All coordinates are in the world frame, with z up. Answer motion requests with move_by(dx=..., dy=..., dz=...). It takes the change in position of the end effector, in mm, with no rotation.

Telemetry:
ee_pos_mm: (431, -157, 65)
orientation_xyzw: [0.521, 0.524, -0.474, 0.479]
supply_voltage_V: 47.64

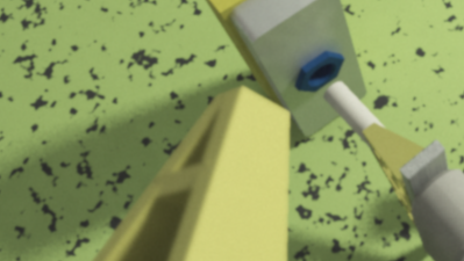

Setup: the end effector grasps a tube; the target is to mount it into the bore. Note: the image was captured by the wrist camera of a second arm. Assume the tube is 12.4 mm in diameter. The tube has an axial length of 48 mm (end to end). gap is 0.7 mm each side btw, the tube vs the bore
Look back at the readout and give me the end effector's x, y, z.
(431, -157, 65)
